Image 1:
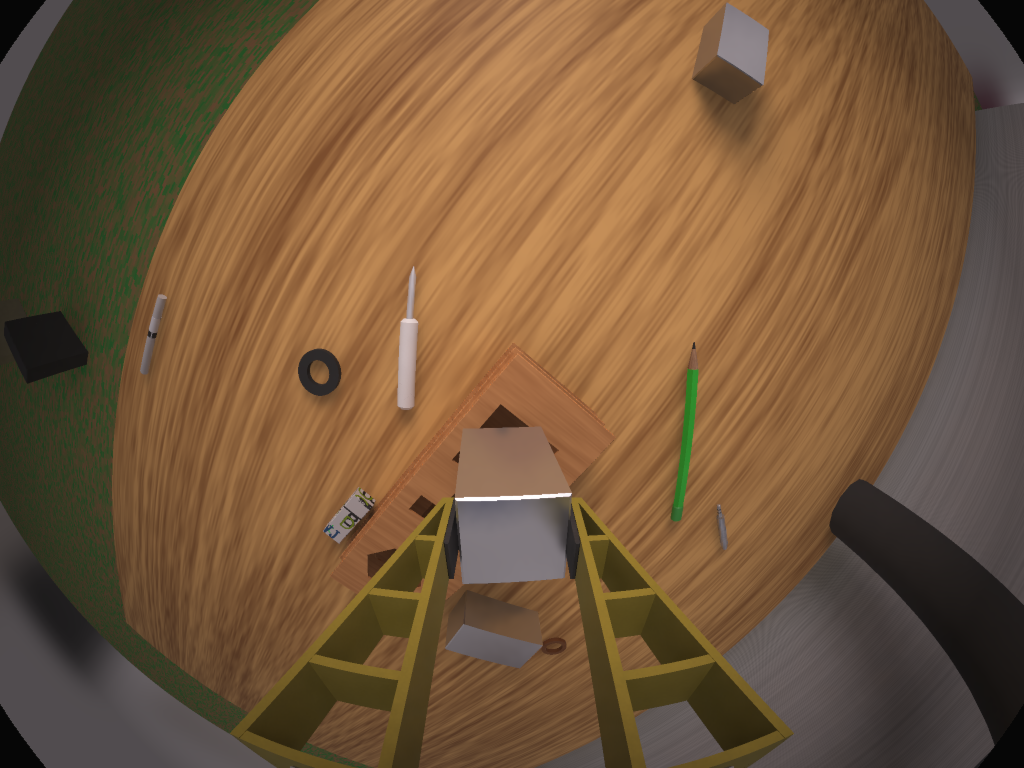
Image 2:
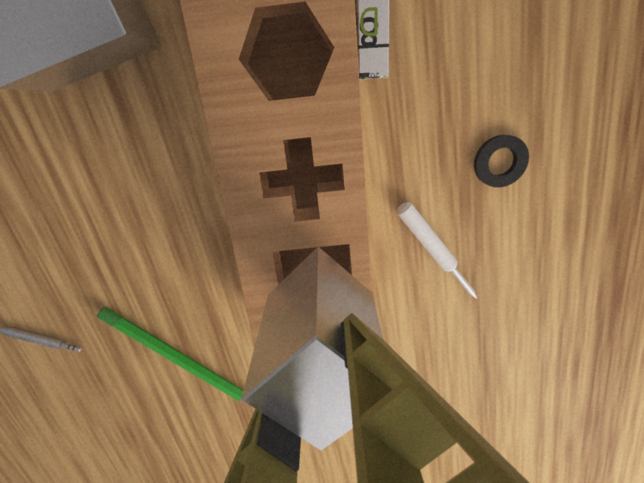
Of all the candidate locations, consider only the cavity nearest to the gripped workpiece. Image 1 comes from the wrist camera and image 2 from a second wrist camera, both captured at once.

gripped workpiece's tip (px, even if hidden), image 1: (502, 462)
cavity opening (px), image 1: (505, 455)
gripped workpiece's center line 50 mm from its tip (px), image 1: (509, 514)
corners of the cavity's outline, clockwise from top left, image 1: (500, 404), (559, 450), (509, 501), (451, 460)
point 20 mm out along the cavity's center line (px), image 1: (506, 472)
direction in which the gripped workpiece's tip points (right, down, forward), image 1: [-0.08, -0.22, 0.97]
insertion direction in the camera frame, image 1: [-0.05, -0.24, 0.97]
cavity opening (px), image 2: (315, 282)
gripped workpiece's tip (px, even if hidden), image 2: (319, 292)
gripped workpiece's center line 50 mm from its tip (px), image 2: (319, 359)
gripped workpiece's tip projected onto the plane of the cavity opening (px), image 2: (319, 281)
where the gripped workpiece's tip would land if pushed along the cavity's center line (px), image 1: (501, 452)
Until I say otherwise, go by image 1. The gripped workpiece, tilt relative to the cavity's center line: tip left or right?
left
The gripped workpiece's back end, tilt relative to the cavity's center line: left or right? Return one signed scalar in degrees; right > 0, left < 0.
+1.9
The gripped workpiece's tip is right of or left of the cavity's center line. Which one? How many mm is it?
left, 1.8 mm
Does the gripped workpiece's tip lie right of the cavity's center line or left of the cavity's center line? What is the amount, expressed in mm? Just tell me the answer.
left, 1.8 mm
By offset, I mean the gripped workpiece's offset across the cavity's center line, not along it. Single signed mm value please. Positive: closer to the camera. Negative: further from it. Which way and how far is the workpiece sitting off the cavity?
1.9
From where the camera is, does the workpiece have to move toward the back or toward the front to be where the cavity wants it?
back
